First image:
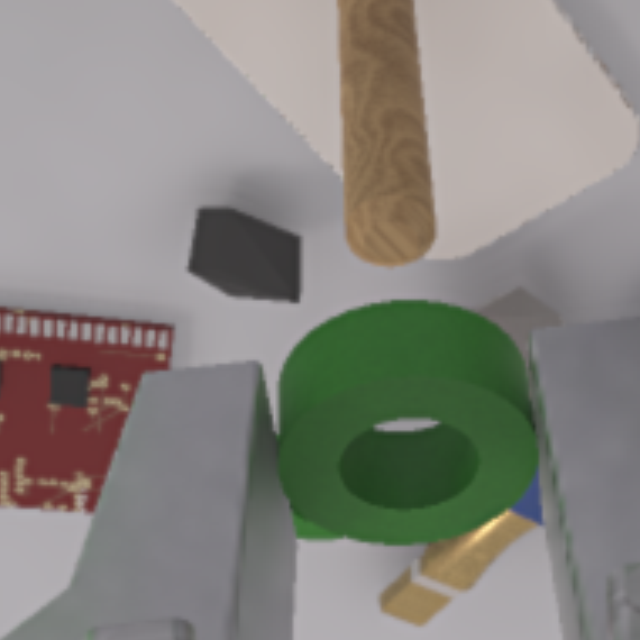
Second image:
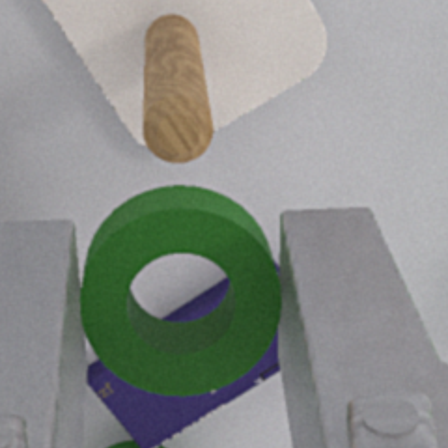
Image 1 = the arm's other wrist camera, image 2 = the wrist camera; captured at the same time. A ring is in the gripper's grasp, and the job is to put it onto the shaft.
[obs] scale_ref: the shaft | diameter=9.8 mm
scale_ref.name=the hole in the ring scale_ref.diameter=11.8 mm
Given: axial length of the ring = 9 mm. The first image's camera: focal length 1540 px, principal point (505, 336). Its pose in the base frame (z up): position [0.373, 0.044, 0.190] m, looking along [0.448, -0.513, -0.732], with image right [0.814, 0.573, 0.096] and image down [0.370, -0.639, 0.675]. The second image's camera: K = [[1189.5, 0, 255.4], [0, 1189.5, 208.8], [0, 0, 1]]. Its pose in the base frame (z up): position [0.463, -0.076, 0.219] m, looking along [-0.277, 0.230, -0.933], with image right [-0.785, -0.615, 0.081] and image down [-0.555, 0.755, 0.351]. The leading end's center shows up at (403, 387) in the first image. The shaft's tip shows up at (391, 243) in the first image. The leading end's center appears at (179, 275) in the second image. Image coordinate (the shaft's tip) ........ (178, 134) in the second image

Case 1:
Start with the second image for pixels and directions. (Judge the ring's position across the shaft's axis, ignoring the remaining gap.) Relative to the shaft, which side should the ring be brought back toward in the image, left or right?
Right
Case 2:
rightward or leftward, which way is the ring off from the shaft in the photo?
leftward
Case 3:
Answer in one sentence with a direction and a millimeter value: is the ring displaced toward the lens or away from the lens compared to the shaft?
It is displaced 7.9 mm away from the lens.
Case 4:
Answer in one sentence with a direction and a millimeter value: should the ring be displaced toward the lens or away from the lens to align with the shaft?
It should be displaced 7.9 mm toward the lens.
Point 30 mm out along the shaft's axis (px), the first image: (405, 451)
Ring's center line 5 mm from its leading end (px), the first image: (406, 430)
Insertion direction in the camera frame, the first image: [-0.10, -0.67, 0.73]
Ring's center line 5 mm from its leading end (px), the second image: (180, 291)
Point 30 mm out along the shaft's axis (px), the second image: (183, 211)
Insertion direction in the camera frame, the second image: [-0.08, -0.35, 0.93]
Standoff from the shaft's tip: 29.7 mm
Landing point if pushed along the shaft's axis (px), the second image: (175, 188)
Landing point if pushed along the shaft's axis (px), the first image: (389, 183)
